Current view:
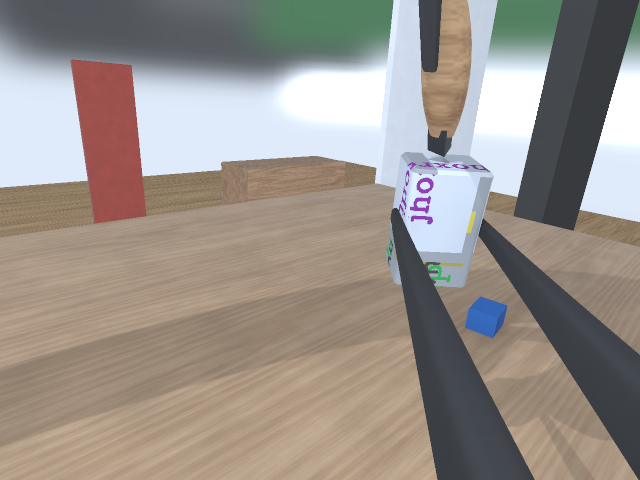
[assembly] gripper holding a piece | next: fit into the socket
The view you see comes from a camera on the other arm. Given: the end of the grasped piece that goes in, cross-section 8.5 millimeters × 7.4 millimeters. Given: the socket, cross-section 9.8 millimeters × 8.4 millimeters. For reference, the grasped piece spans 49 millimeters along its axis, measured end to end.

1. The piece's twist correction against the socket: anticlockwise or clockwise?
The twist correction is anticlockwise.
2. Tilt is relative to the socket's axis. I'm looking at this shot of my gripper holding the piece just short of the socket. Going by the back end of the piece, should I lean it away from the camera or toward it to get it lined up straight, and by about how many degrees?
Away from the camera, 12°
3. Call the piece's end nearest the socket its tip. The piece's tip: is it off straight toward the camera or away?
Away, by 12°.
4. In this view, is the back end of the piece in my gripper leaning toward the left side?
Yes
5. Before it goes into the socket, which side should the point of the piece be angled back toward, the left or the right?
It should be angled back toward the left.
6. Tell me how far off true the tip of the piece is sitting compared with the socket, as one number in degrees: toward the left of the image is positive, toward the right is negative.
-7°
